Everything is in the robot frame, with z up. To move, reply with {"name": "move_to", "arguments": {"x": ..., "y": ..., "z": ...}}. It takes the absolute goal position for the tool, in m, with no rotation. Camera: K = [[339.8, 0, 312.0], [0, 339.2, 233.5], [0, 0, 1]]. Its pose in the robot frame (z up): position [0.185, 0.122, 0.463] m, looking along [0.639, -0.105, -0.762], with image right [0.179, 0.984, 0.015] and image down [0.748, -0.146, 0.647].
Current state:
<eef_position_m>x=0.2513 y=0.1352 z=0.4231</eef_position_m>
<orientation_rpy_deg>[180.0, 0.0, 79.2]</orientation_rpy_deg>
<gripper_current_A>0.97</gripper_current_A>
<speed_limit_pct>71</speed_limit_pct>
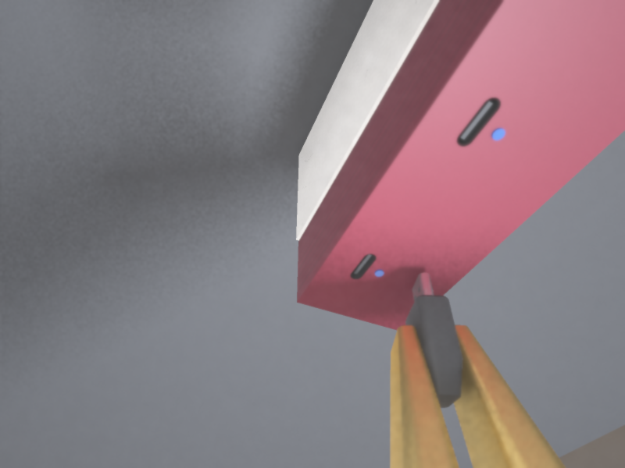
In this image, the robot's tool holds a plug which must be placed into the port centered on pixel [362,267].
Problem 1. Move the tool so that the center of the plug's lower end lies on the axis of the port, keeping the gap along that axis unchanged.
{"name": "move_to", "arguments": {"x": 0.2447, "y": 0.1226, "z": 0.4231}}
